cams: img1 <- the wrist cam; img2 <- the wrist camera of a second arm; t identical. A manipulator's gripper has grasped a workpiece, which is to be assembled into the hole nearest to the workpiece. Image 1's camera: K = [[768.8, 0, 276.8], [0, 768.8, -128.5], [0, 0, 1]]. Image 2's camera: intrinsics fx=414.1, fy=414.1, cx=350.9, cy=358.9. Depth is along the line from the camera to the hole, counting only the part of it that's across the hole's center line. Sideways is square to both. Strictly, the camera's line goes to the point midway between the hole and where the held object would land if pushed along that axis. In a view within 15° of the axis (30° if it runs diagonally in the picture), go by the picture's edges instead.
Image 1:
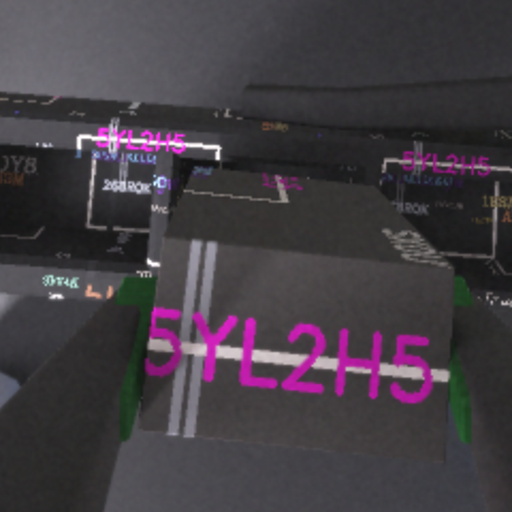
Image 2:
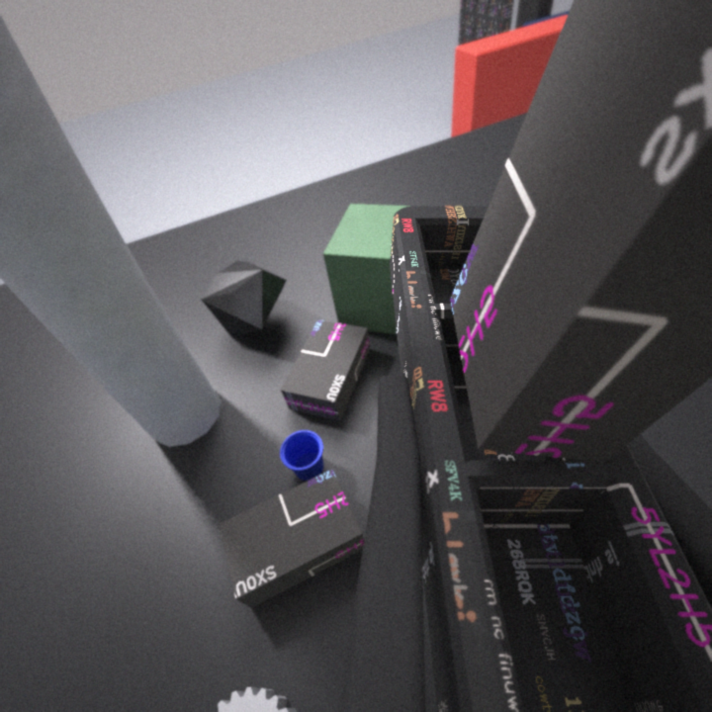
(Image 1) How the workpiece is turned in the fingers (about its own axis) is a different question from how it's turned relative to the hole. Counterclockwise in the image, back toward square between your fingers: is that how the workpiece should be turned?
Yes
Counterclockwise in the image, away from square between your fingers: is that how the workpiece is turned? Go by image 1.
No
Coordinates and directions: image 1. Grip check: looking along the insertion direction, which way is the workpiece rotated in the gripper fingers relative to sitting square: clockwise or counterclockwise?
Clockwise
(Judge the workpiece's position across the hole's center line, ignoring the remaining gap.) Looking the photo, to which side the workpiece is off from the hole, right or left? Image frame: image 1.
Right
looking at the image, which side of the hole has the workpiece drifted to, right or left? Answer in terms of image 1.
right
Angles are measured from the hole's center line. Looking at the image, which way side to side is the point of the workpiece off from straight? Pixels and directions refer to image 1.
Left
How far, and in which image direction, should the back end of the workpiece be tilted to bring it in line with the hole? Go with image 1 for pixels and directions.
2° to the left
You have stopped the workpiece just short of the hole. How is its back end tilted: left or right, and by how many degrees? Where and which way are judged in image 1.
Right, 2°
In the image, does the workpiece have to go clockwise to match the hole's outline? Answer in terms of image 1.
No.
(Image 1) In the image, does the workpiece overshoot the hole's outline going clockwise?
Yes.
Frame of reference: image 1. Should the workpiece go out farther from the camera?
No
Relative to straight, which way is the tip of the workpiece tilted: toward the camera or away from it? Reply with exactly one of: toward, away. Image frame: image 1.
away
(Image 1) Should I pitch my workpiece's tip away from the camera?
No.
